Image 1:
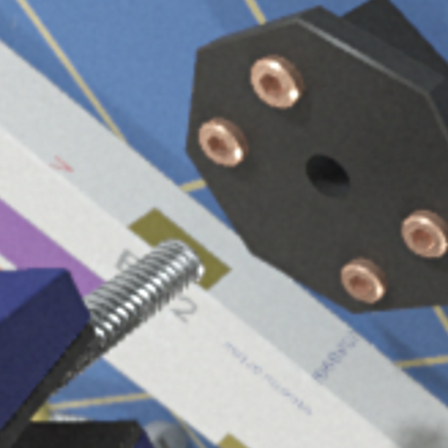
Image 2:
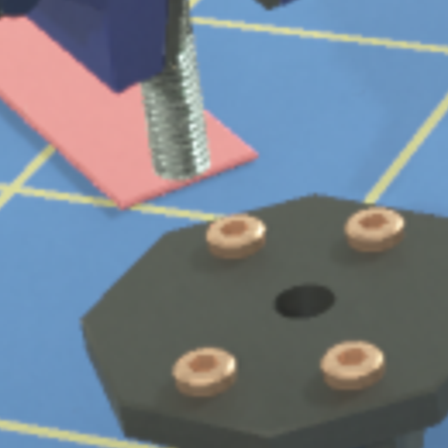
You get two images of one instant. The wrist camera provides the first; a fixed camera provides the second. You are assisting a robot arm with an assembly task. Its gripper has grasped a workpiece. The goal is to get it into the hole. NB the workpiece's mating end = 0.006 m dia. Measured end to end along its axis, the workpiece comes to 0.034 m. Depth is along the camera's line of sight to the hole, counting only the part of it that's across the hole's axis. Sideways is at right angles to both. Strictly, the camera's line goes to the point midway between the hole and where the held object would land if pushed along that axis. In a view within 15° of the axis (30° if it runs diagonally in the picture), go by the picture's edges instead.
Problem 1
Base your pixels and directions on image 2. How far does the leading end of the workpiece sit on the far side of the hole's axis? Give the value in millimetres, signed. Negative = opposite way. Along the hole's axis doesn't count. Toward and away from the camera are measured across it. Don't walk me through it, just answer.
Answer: 5.8

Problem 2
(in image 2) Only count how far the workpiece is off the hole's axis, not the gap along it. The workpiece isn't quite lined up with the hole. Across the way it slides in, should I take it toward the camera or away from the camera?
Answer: toward

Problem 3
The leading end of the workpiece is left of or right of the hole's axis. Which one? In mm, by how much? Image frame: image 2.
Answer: Left, 10.0 mm

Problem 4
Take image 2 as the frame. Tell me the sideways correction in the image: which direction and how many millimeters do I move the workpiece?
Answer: Right, 10.0 mm

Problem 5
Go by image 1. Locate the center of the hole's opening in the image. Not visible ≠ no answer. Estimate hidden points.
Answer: [327, 176]

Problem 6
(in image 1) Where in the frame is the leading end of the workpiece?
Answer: [182, 259]

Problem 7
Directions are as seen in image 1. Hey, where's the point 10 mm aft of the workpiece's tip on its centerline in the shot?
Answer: [110, 314]

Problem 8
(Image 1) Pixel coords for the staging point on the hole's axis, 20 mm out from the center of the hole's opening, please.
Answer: [210, 276]

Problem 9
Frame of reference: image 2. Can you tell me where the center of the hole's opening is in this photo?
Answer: [304, 301]

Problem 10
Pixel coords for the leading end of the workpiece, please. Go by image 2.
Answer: [181, 167]

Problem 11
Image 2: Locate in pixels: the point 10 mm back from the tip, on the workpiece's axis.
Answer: [169, 78]

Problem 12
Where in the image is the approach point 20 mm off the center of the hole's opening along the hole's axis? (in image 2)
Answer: [279, 129]

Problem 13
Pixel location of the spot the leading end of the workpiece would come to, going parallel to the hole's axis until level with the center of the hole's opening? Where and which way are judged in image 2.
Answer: [201, 286]

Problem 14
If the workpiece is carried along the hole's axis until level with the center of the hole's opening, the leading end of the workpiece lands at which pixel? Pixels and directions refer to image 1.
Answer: [265, 194]
